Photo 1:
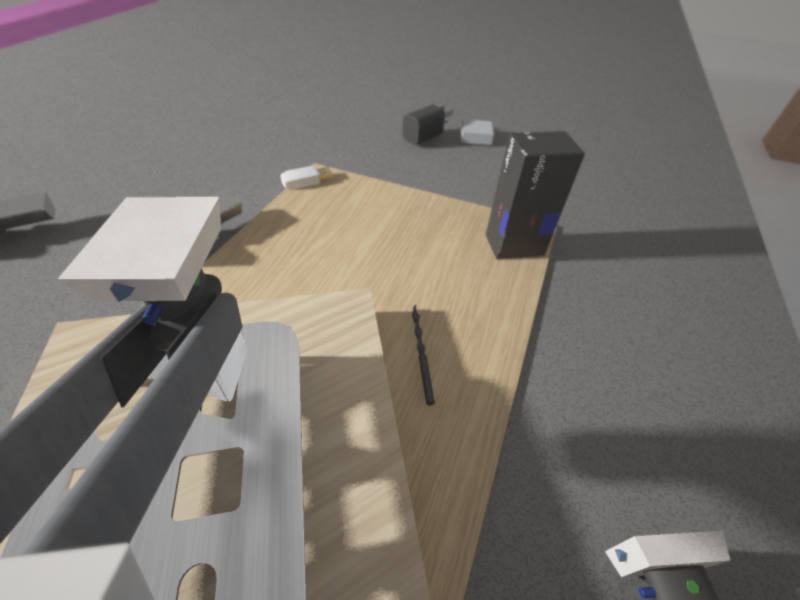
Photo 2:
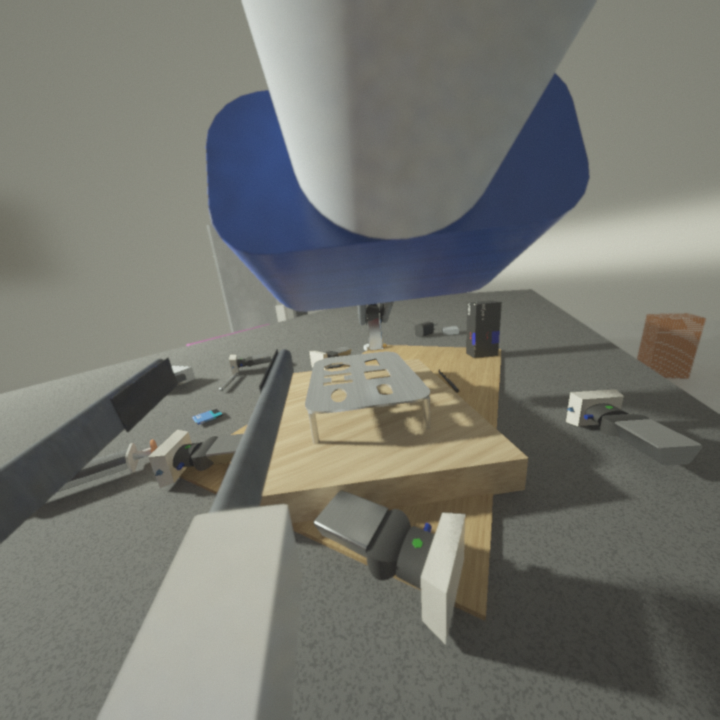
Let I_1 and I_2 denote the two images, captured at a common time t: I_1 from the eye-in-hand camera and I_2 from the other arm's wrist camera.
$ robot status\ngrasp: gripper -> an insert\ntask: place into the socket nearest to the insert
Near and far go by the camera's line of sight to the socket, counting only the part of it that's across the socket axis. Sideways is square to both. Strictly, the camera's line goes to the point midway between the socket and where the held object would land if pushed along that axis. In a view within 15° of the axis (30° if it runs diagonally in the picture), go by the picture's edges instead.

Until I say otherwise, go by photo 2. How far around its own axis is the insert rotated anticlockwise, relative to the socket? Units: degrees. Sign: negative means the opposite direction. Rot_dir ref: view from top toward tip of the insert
-10
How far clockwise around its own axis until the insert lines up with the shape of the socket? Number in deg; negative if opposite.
-10
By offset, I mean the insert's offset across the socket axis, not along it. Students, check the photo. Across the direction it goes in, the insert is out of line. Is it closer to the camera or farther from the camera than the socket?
Closer
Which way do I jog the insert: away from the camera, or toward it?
away
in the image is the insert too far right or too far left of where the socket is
too far right
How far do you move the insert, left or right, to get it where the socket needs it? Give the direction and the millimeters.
6.1 mm left
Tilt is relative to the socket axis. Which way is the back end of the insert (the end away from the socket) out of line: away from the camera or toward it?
Away from the camera
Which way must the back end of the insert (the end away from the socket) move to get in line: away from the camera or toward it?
Toward it
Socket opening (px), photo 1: x=219, y=393
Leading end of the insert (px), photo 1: x=222, y=373
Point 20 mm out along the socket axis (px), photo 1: x=203, y=365
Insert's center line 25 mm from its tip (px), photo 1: x=199, y=330
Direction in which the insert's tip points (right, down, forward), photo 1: [0.00, 0.69, 0.72]
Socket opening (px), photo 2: x=371, y=362
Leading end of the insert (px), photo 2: x=376, y=347
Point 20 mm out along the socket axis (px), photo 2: x=370, y=343
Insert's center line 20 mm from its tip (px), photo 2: x=374, y=327
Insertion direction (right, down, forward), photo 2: [0.09, 0.95, 0.29]
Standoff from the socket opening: 16.1 mm
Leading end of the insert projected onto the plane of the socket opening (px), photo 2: x=377, y=362
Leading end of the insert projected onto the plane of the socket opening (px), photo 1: x=234, y=395
